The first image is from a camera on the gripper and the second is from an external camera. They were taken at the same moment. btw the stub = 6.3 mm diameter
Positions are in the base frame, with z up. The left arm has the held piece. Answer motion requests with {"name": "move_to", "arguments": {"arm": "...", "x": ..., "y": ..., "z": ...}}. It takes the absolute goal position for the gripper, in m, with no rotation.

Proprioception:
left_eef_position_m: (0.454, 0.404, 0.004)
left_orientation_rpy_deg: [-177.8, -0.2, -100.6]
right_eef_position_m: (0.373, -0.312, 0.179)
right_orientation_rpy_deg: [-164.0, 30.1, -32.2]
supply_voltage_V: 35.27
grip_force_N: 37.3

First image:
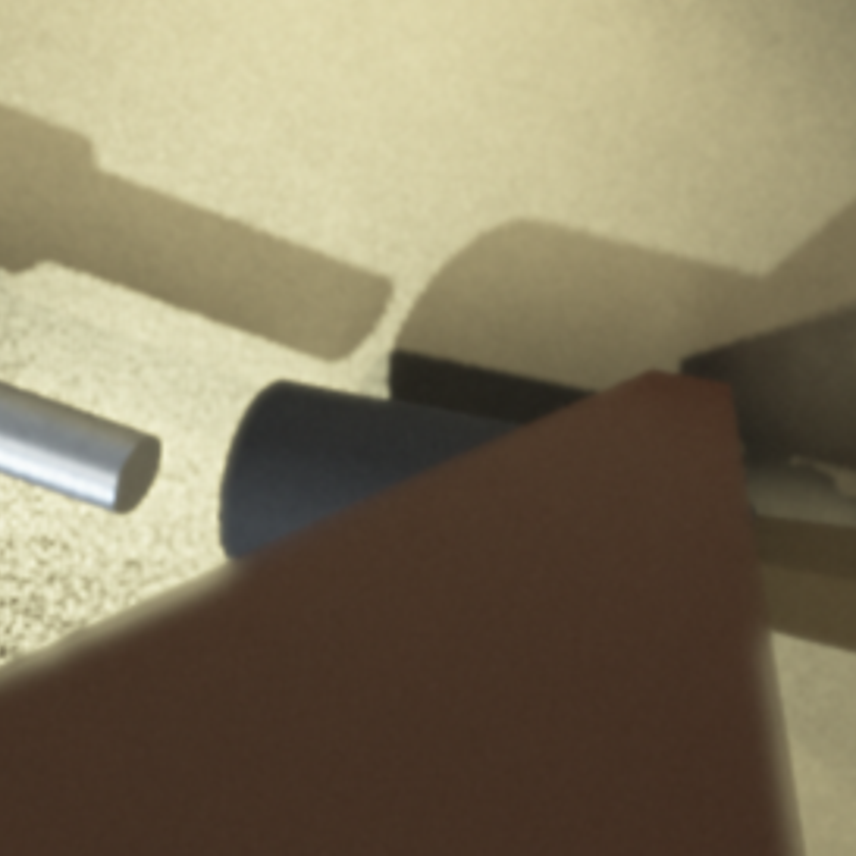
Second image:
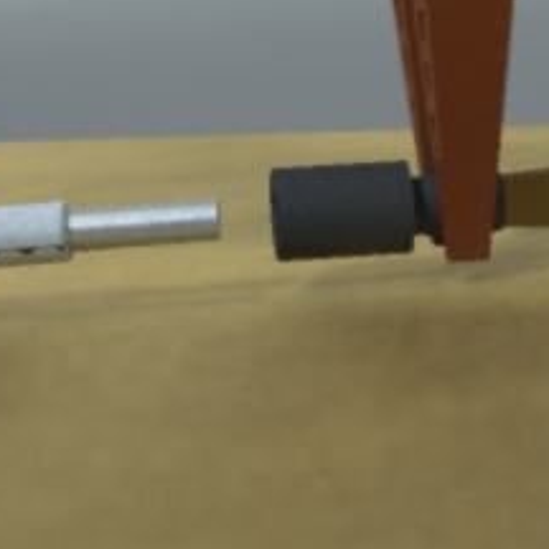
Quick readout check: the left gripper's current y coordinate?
0.404 m

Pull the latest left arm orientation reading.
[-177.8, -0.2, -100.6]
